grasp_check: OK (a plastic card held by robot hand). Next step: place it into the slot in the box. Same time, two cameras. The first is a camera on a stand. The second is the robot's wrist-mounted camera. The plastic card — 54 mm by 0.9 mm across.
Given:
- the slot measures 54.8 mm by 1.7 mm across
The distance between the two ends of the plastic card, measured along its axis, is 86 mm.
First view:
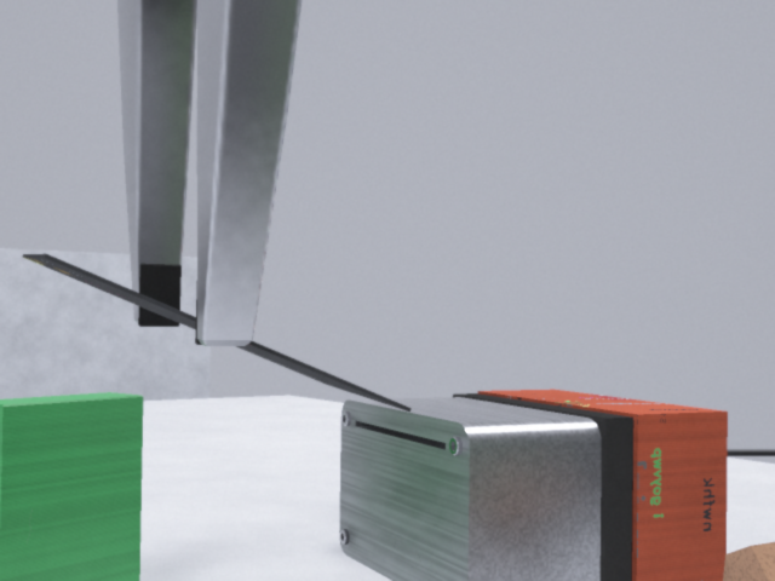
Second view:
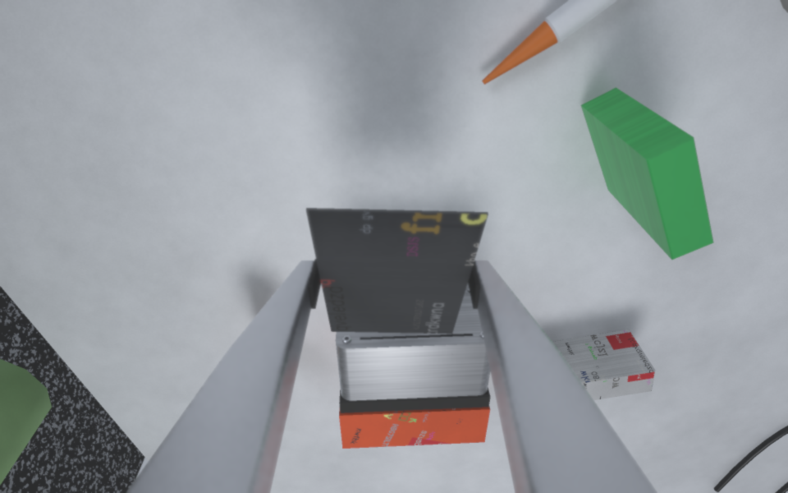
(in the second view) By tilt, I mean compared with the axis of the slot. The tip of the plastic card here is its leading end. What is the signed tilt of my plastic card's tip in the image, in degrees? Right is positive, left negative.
-2°
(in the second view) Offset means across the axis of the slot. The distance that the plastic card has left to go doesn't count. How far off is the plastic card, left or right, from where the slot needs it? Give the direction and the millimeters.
11.5 mm left
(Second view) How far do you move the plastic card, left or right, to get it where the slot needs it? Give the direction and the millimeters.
11.5 mm right
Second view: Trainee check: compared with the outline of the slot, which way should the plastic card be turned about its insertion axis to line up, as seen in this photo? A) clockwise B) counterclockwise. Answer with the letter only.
B
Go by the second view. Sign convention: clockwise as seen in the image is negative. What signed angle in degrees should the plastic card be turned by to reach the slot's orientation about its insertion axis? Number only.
3
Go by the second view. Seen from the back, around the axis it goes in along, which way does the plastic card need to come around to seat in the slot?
Counterclockwise
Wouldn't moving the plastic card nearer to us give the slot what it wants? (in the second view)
No
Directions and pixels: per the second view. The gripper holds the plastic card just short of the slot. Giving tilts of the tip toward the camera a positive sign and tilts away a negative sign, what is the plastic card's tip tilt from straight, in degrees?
-22°
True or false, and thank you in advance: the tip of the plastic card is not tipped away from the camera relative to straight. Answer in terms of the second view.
False
